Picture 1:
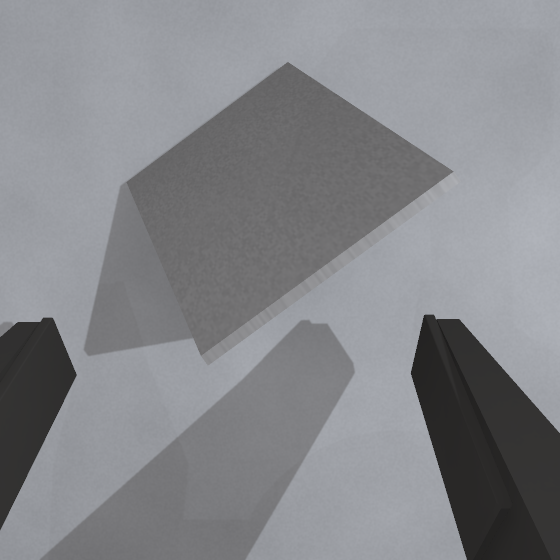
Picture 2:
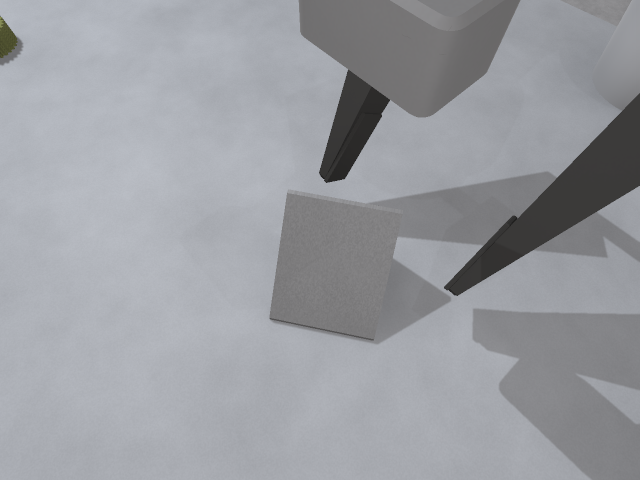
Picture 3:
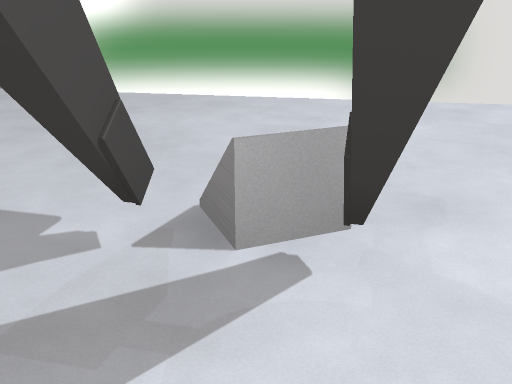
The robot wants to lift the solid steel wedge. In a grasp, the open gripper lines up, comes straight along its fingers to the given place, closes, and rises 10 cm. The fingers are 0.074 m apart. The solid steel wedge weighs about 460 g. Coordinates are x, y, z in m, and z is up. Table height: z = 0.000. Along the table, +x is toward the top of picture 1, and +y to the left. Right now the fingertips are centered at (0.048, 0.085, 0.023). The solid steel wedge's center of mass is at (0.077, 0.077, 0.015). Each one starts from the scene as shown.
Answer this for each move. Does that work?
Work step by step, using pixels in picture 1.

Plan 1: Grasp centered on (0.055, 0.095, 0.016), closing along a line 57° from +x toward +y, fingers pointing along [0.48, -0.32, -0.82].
Open fingertips: (61, 220) and (334, 400)
Their height above the table: 0.016 m
Way in: clear.
The fingers overlap it by 0.015 m from their tips.
They meet a corner or a slope.
That's too steep for friction to hold.
Answer: No.

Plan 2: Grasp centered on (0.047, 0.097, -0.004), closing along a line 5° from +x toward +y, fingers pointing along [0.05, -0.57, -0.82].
Open fingertips: (193, 197) and (218, 469)
Their height above the table: -0.004 m
Way in: a finger hits the solid steel wedge at (132, 193).
Answer: No.
